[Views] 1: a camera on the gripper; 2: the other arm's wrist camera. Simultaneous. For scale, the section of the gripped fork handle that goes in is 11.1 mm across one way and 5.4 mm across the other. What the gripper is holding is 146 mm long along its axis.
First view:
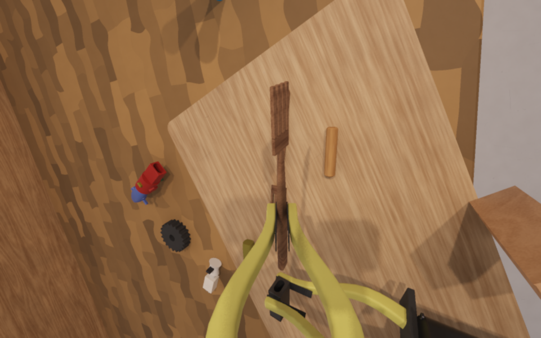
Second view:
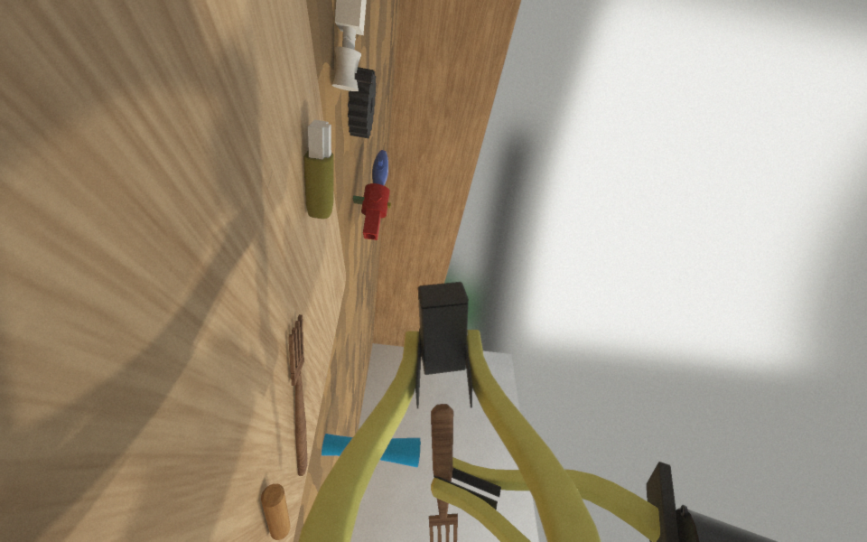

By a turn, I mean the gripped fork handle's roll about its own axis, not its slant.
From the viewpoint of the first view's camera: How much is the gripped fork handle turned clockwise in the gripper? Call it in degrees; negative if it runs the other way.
26.8
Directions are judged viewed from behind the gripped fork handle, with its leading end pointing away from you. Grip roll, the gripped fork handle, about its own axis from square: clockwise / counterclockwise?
Clockwise
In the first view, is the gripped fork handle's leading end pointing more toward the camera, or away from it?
Away
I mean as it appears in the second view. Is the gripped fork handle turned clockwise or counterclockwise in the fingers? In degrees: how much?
Counterclockwise, 26.8 degrees
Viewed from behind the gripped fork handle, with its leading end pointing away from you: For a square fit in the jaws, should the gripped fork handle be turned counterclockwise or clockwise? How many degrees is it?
Counterclockwise, 26.8 degrees
